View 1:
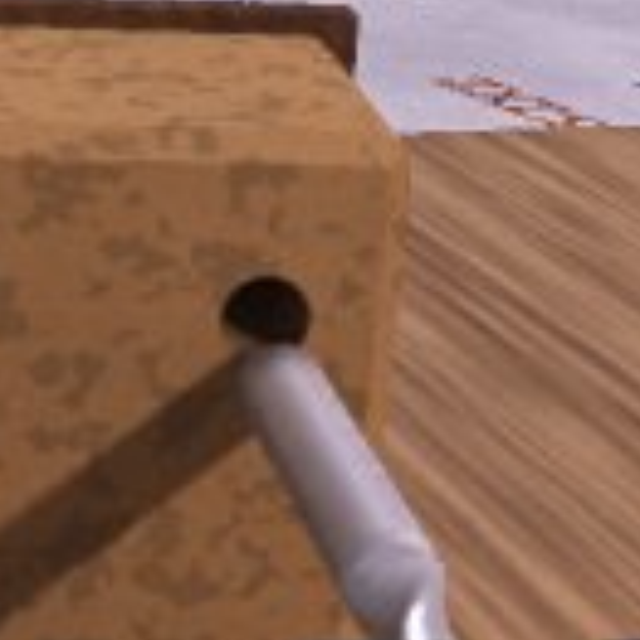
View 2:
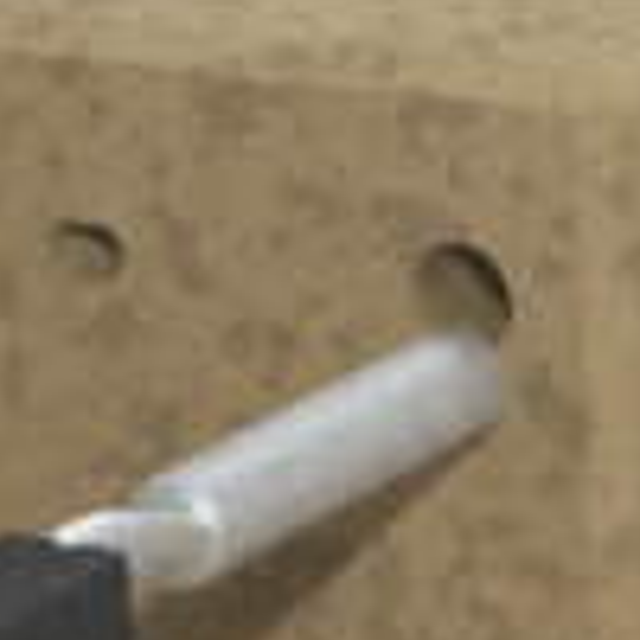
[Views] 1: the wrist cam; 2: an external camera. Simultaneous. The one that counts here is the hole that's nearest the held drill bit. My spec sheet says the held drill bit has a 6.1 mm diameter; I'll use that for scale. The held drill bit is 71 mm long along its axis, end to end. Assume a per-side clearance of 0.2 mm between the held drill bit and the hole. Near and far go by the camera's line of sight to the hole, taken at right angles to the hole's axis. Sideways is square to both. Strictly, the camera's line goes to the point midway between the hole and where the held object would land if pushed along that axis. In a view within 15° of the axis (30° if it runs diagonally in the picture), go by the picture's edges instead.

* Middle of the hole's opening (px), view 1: (265, 319)
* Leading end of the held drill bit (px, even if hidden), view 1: (276, 381)
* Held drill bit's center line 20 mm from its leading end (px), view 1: (343, 497)
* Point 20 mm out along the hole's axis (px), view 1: (316, 429)
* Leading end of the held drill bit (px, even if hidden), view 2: (463, 378)
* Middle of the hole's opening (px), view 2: (461, 299)
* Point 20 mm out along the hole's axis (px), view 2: (264, 392)
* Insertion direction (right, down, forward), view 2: [0.56, -0.31, 0.77]
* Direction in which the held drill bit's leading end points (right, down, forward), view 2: [0.52, -0.31, 0.80]
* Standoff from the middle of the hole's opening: 1.6 mm
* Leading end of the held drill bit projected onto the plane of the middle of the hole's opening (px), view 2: (478, 371)
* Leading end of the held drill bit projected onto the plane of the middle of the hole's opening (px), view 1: (273, 373)

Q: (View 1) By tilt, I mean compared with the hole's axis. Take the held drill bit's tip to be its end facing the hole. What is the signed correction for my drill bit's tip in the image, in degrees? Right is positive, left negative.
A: 2.7°

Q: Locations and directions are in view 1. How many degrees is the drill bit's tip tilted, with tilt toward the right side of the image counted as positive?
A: -2.7°

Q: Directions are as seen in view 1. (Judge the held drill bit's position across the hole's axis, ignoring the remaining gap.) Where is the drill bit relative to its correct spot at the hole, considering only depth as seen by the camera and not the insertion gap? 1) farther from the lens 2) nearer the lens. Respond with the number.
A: 1

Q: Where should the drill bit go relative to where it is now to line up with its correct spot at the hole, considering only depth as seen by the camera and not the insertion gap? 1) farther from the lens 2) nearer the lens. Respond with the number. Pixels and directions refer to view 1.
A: 2

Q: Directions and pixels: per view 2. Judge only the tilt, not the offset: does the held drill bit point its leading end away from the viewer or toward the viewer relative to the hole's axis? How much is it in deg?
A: 2.7 deg away

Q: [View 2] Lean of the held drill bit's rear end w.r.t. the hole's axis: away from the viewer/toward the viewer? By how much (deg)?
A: 2.7 deg toward
